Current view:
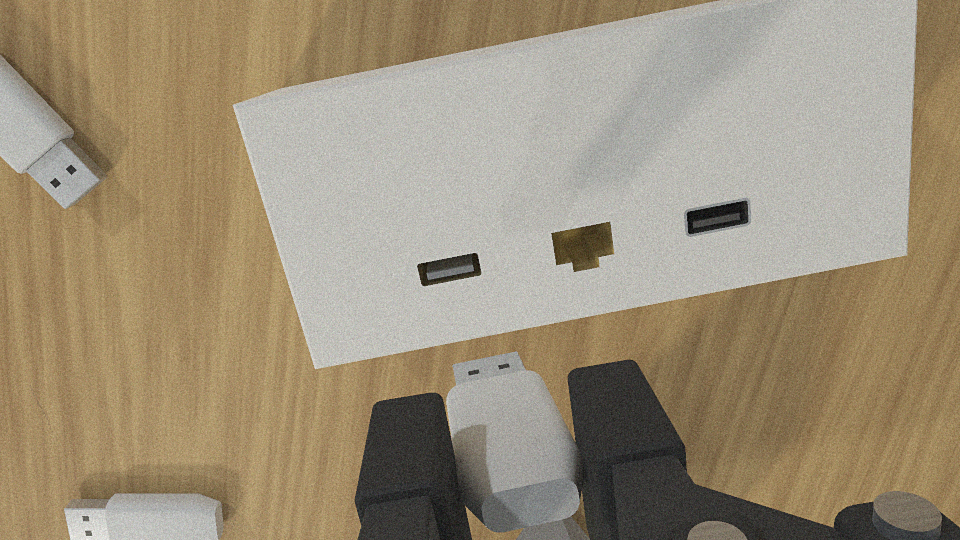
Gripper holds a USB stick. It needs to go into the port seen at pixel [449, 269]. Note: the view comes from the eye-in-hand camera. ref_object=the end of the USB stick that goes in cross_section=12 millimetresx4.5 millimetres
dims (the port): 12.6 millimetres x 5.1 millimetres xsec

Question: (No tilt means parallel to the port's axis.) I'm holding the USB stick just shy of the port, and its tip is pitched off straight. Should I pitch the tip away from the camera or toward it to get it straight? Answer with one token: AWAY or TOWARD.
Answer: TOWARD
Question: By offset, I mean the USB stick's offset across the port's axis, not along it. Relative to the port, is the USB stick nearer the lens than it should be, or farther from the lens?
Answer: Farther
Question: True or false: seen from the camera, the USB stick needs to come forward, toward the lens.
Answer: True
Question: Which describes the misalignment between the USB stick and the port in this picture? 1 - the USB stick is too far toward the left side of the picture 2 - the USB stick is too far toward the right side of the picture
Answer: 2
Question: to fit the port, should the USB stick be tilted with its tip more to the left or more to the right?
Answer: right
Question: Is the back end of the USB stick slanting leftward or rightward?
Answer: It slants rightward.
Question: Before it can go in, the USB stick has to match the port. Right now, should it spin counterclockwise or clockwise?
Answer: counterclockwise
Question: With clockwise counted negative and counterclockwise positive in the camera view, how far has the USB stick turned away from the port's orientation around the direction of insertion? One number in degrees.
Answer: -2°
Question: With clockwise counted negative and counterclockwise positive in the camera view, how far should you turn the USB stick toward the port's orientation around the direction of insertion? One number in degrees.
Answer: +2°
